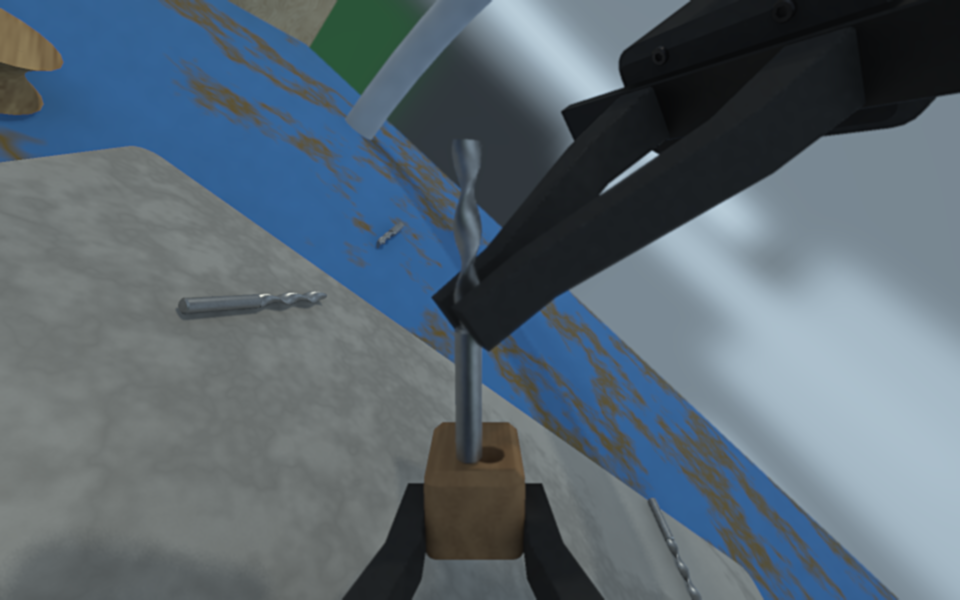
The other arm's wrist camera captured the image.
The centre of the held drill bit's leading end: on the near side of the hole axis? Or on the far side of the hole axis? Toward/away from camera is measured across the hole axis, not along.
near side

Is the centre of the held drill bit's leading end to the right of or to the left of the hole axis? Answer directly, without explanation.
left

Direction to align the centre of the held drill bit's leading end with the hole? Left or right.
right

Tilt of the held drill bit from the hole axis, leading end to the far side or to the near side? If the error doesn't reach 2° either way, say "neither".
neither
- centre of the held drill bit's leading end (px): [468, 458]
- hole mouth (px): [489, 454]
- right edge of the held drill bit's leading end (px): [479, 458]
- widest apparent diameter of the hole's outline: 30 px
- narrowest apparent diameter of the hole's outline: 17 px
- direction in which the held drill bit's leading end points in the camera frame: [0.00, 0.98, 0.21]
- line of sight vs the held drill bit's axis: 58°
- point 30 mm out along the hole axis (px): [489, 334]
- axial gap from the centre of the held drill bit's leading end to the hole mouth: 0.5 mm
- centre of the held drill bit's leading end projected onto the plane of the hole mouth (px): [468, 459]
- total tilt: 0°
